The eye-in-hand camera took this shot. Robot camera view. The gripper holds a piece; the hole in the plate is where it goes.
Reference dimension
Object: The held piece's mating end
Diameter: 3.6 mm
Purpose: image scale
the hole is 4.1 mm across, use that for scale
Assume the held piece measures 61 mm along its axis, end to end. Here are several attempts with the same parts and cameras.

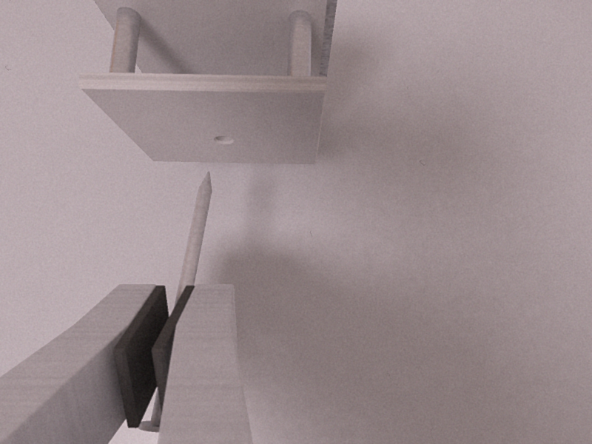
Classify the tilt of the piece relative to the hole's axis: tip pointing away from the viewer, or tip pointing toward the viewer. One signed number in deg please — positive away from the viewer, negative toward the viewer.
7
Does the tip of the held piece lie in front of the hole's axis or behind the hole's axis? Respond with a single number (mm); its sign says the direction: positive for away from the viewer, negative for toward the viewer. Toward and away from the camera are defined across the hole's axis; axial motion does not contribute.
6
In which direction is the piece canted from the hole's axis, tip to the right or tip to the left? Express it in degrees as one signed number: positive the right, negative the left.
6

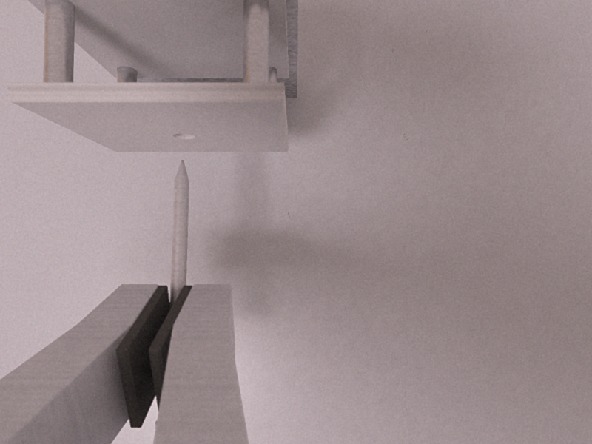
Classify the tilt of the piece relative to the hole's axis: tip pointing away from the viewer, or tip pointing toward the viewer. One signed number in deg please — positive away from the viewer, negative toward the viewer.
5
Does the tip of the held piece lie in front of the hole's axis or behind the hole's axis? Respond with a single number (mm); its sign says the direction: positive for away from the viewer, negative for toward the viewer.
2
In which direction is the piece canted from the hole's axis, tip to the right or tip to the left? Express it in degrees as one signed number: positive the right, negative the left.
1

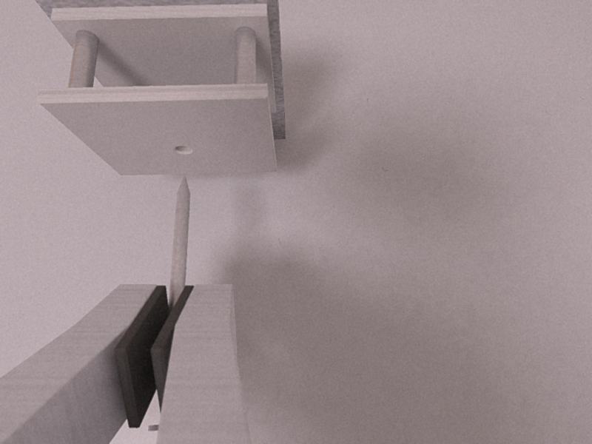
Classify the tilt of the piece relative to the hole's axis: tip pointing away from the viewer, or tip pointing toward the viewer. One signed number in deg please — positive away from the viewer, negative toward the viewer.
10
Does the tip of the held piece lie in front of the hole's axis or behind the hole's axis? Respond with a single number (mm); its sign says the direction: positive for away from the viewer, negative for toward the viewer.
2
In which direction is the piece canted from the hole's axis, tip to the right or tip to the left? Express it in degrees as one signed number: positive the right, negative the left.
1

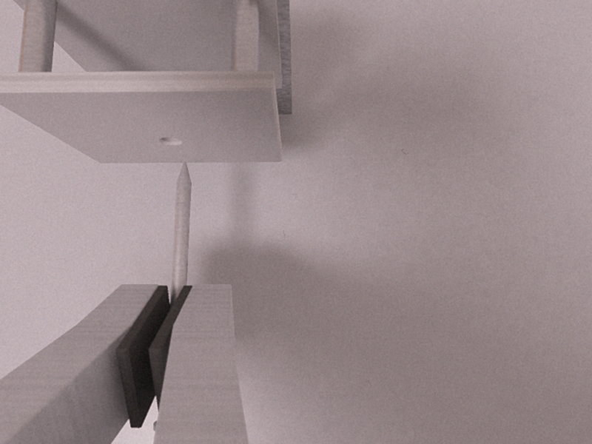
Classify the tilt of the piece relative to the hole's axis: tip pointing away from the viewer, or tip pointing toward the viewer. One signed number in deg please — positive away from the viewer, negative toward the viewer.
1
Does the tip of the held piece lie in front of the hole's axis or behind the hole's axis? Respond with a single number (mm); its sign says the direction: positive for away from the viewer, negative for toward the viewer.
9
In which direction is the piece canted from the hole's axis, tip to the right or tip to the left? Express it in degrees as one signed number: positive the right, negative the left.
1

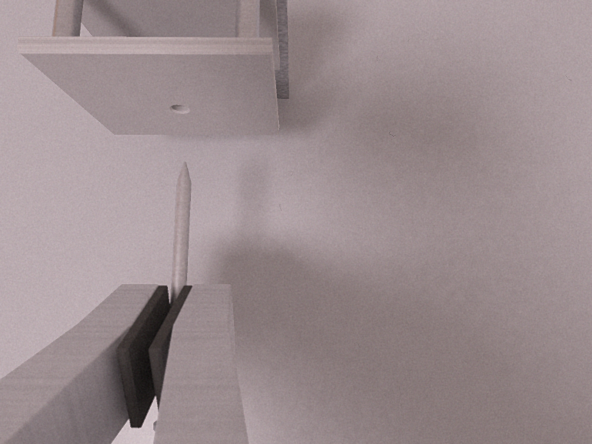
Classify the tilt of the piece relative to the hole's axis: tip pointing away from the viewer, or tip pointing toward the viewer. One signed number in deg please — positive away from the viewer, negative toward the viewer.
0
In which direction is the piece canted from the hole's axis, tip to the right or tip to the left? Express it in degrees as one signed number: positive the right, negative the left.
0

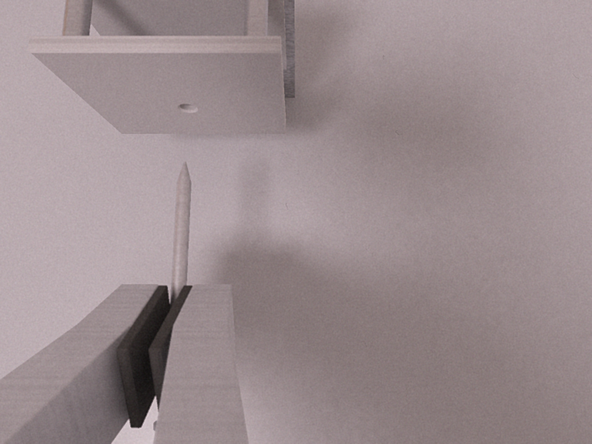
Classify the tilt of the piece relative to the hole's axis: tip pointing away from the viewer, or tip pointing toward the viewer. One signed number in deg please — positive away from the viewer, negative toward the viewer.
0
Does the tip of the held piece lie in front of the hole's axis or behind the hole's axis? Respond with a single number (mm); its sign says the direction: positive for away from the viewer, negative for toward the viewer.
0
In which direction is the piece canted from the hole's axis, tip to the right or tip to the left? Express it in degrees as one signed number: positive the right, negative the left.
0

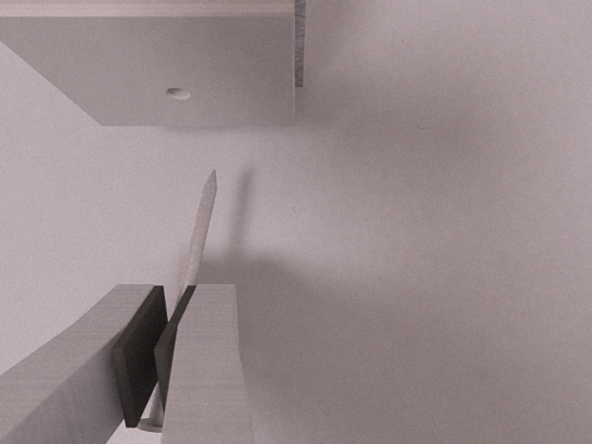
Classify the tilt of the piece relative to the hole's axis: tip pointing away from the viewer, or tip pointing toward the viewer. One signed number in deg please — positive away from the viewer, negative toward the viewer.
5
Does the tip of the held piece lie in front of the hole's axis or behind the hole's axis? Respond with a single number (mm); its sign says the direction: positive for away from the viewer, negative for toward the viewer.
20
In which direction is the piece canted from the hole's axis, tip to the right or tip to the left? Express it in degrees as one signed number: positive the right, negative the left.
10

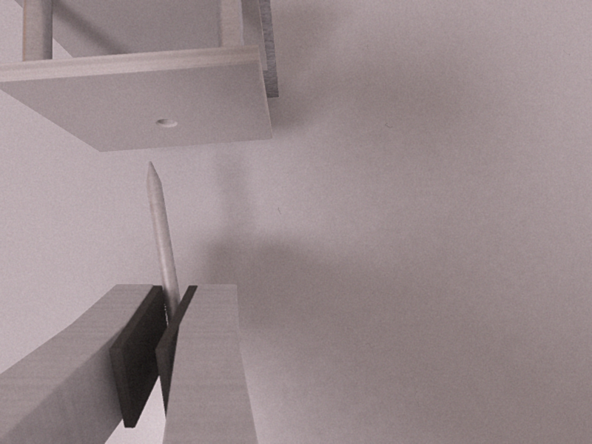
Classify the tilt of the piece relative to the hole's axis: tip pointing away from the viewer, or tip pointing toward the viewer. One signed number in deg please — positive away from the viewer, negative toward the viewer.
-1
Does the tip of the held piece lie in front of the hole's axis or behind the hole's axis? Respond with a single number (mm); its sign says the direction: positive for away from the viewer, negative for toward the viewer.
2
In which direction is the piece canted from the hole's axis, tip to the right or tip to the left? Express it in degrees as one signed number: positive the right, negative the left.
-7
